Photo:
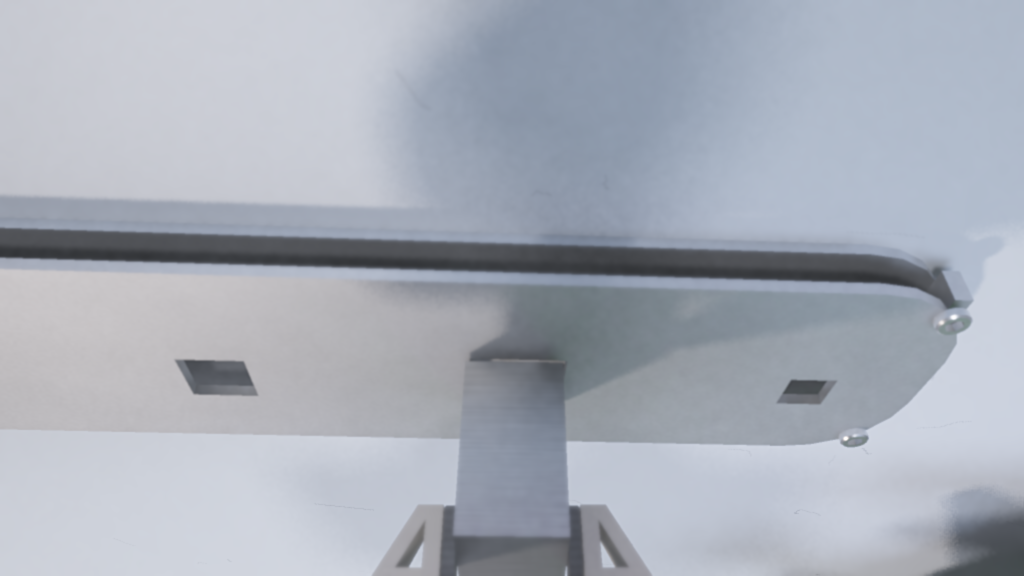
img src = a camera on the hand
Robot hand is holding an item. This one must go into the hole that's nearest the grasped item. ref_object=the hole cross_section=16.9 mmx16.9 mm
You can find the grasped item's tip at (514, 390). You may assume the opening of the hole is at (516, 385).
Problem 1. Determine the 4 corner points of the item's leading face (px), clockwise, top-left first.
(465, 361), (563, 362), (558, 416), (469, 415)
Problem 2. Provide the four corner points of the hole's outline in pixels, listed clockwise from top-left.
(469, 358), (567, 360), (558, 409), (469, 407)
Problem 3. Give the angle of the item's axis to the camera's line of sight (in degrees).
55.0
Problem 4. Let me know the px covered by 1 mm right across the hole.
5.6
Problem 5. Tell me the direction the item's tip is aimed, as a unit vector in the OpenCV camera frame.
[0.01, -0.74, 0.68]
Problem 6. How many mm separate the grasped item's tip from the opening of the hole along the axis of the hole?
2.0 mm
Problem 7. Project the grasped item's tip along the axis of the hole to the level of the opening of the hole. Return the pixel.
(513, 380)
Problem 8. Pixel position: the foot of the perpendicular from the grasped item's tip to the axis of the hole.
(516, 395)
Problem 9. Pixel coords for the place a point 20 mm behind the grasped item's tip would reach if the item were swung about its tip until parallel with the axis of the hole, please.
(514, 498)
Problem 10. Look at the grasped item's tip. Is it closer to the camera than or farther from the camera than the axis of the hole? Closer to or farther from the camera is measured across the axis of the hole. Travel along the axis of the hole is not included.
Closer
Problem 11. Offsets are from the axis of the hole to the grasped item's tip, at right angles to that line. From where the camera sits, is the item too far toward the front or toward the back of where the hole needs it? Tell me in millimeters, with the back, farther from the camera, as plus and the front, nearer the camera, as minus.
-1.7 mm
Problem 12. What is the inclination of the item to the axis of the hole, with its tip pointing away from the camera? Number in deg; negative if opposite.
4.1
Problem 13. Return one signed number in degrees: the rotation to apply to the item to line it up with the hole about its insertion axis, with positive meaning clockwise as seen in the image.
2.6
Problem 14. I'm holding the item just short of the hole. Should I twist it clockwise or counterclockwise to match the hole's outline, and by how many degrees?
Clockwise, 2.6 degrees.
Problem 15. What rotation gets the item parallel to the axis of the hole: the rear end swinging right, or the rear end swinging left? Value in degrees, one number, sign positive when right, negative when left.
0.7
